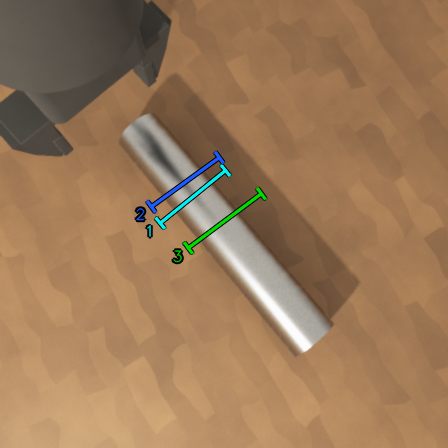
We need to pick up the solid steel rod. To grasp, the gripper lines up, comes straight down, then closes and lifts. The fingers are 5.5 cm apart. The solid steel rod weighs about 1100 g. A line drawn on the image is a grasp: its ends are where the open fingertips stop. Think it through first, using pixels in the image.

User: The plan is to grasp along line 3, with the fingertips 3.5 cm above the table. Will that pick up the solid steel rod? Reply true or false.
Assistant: Open fingertips: [188, 247] and [261, 193]
Way in: clear.
Between the pads: nothing. They close 0.4 cm short of it.
Answer: false
